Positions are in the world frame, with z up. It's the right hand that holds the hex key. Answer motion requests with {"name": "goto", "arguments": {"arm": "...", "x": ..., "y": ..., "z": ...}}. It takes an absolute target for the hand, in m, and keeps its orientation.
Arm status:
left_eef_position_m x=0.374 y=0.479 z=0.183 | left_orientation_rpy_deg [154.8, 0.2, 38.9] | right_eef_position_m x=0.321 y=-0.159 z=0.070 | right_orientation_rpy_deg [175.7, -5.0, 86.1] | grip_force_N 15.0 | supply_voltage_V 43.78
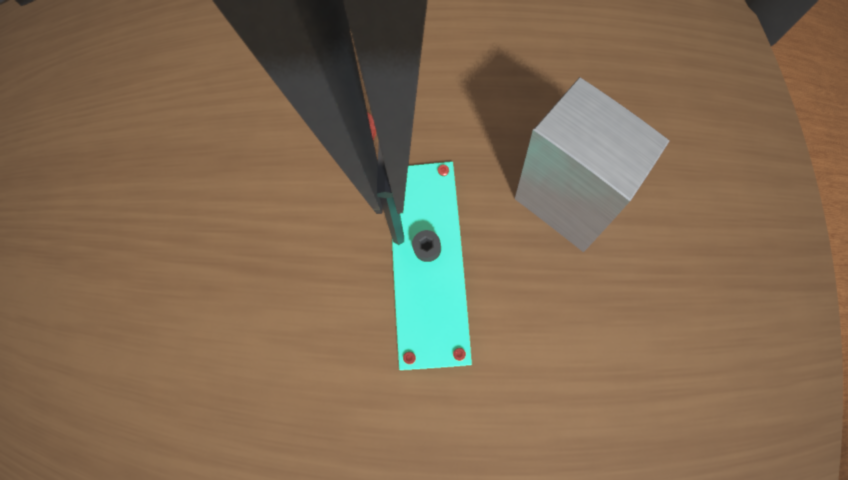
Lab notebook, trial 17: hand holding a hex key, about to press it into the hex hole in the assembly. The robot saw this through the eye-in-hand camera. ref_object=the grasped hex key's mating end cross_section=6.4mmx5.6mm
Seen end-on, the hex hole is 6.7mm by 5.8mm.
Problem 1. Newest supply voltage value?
43.78 V
